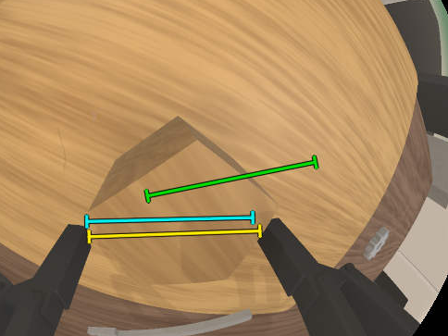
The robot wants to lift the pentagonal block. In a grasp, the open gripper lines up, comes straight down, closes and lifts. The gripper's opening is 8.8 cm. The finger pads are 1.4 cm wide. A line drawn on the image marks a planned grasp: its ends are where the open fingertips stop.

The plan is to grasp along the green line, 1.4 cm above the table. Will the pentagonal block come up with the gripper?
No.
